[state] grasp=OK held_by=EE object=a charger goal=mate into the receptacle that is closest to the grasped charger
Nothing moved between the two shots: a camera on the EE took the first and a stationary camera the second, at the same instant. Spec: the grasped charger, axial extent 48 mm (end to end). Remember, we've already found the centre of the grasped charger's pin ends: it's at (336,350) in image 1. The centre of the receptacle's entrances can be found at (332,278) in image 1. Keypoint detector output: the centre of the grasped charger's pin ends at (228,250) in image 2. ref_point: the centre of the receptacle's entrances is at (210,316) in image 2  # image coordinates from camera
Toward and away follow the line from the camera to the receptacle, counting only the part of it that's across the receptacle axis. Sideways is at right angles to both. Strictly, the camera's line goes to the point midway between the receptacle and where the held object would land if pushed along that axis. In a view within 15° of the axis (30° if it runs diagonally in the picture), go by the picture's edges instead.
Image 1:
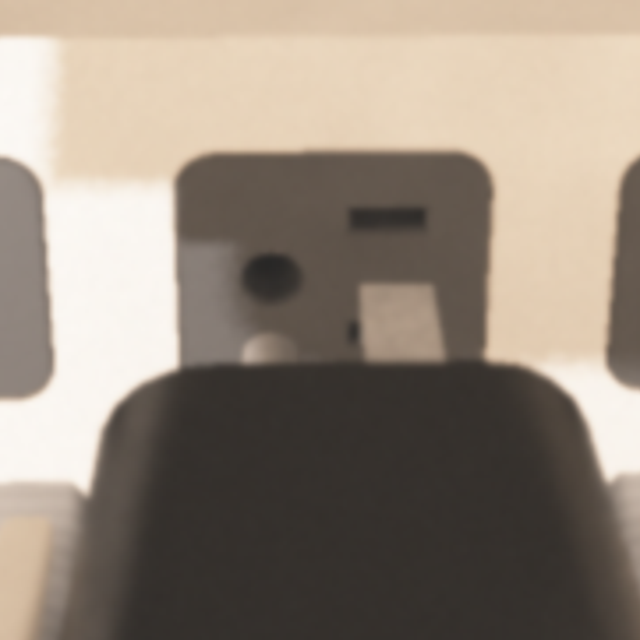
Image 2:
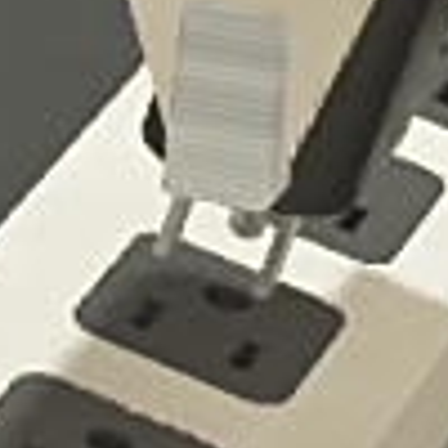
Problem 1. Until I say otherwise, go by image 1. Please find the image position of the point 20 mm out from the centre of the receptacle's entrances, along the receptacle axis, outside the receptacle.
(341,433)

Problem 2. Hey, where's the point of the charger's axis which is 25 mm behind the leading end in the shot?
(349,591)

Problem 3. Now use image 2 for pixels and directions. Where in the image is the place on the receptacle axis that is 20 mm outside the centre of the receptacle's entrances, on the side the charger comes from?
(264,176)

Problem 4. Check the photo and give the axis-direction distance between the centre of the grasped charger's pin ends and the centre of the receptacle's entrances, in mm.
9.2 mm

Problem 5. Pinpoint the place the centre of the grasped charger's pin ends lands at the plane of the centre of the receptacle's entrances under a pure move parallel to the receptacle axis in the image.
(204,314)

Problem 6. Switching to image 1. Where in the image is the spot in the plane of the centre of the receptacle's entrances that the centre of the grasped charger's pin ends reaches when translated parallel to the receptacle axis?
(333,285)

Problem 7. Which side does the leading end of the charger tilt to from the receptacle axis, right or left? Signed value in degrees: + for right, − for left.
0

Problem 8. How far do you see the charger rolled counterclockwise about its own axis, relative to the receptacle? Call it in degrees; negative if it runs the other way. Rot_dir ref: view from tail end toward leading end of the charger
0

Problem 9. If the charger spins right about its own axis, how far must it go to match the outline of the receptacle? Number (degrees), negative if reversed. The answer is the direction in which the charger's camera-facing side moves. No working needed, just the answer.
0

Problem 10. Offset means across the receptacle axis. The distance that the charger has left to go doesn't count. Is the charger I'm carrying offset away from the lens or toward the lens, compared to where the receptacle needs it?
It's offset away from the lens.

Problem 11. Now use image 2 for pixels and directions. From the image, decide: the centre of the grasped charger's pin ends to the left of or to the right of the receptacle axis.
left

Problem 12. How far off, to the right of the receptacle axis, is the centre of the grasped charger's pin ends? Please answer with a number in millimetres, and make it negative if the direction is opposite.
-0.8
